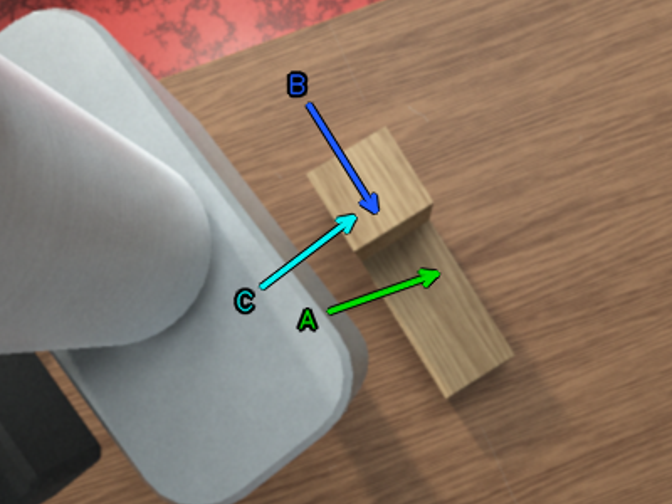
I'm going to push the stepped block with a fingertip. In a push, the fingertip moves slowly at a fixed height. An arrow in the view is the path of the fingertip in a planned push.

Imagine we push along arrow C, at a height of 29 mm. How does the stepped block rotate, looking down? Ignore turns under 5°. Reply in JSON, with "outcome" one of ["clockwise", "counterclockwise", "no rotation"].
{"outcome": "clockwise"}
